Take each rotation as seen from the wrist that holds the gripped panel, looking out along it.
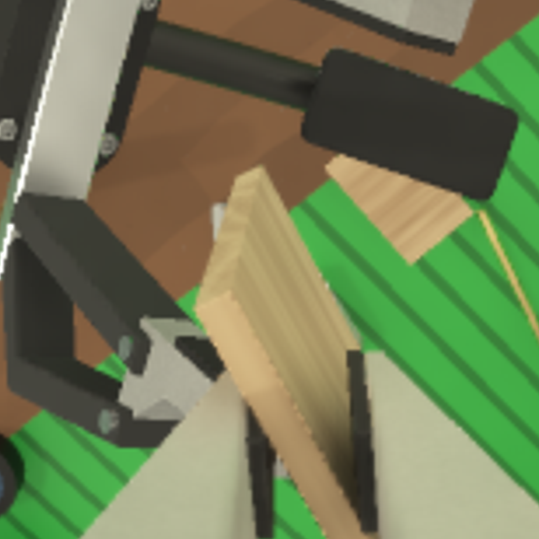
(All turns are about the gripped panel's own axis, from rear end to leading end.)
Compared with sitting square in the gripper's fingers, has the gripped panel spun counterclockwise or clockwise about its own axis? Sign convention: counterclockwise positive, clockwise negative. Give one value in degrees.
23
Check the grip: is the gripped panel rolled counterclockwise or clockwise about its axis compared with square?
Counterclockwise
